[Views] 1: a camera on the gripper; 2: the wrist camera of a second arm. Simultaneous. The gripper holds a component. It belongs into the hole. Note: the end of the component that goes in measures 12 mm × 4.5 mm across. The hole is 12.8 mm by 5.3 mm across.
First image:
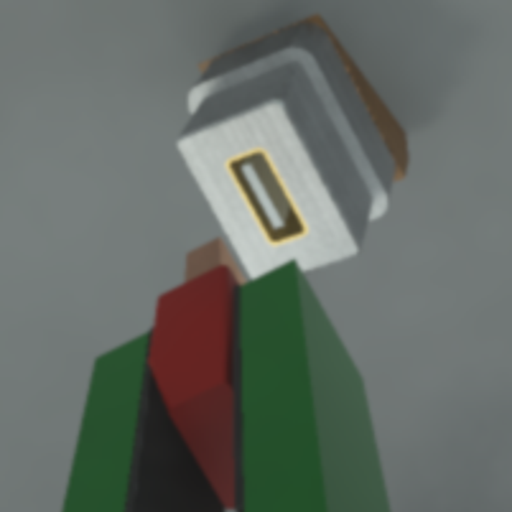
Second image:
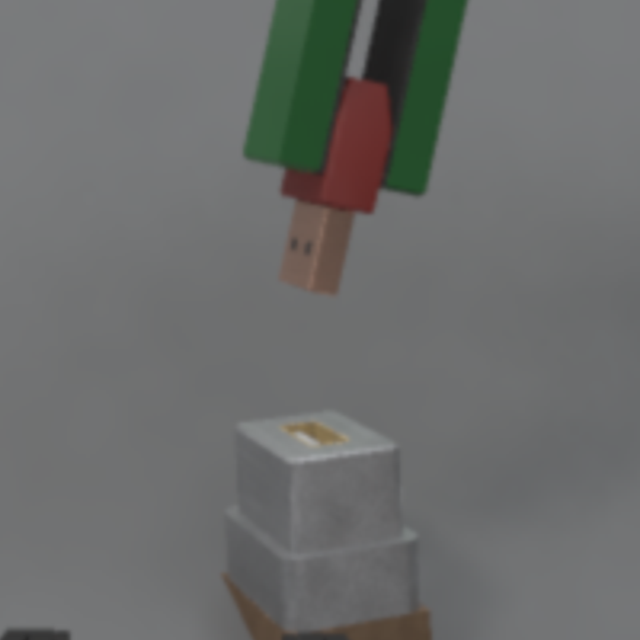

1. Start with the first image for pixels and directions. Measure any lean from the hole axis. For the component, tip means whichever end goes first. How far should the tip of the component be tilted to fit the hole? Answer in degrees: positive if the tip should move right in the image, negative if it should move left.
+11°
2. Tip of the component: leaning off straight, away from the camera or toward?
Away
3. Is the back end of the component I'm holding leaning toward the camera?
Yes.
